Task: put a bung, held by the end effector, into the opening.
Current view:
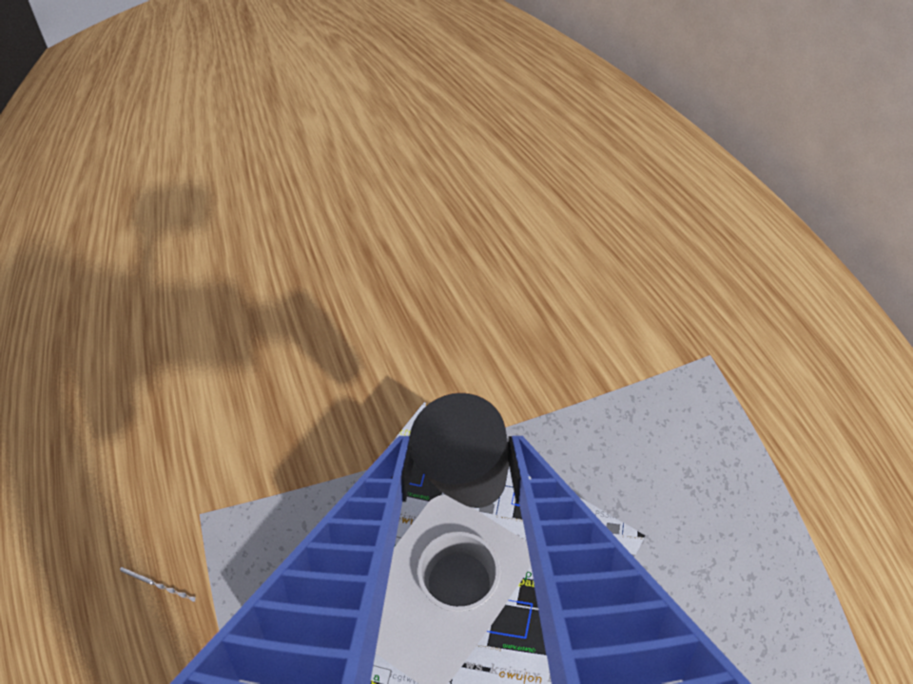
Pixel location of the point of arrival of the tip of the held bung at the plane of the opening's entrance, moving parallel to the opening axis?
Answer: [476, 489]
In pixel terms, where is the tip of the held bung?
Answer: [477, 480]
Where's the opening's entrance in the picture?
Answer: [458, 570]
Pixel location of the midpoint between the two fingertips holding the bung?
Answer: [460, 447]
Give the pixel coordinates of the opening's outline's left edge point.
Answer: [421, 570]
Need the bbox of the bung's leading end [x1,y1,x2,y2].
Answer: [449, 454, 506, 507]
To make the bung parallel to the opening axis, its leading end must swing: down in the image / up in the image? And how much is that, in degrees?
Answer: down, 1°
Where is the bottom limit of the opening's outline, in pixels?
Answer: [458, 606]
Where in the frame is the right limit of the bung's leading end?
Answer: [506, 478]
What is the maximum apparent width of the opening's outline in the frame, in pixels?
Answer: 74 px
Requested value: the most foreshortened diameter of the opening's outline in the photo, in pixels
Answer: 71 px
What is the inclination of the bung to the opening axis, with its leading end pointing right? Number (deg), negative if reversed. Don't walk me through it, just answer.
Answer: 10
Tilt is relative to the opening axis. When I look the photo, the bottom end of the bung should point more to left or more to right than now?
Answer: left
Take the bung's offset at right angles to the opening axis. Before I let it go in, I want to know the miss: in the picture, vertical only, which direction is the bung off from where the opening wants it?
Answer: Up
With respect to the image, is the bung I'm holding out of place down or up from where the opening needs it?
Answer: up
